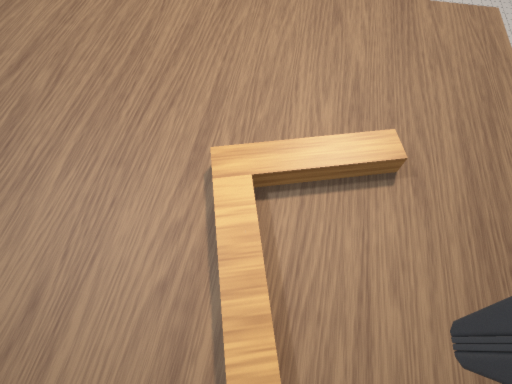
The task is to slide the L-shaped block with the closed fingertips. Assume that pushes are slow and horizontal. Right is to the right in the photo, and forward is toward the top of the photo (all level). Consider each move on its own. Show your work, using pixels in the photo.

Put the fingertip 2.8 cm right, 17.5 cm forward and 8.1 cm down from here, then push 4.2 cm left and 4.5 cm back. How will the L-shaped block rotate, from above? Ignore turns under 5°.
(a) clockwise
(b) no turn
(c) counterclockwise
Center of mass: [278, 206]
Path: [368, 116] to [324, 160]
The line of the push goes through the center of mass.
The fingertip meets that side 50° from head-on, so it slides along it, and the force ends up left of the center of mass.
That turns it clockwise.
Answer: a

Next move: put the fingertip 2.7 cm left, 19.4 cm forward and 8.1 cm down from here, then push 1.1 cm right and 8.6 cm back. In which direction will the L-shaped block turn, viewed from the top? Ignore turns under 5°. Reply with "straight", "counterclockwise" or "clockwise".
Center of mass: [278, 206]
Path: [302, 99] to [325, 185]
Looking along the push, its line passes 3.7 cm left of the center of mass.
Pushing on the left turns it clockwise.
Answer: clockwise

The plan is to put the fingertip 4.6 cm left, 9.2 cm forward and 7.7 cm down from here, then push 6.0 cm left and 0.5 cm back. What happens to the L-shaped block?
Center of mass: [278, 206]
Path: [286, 202] to [200, 208]
Looking along the push, its line passes 0.1 cm right of the center of mass.
That leaves almost no lever to turn it.
Answer: It slides along with almost no turn.

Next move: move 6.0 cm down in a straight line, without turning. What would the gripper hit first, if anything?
Path of the gripper's tip: [456, 344] to [387, 348]
Height above the table: 9.1 cm to 3.1 cm
Nothing is in the way.
Answer: Nothing

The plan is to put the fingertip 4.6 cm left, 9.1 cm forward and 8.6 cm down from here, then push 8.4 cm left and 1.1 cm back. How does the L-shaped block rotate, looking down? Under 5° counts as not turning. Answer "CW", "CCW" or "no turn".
Center of mass: [278, 206]
Path: [284, 208] to [166, 221]
The line of the push goes through the center of mass.
That leaves almost no lever to turn it.
Answer: no turn
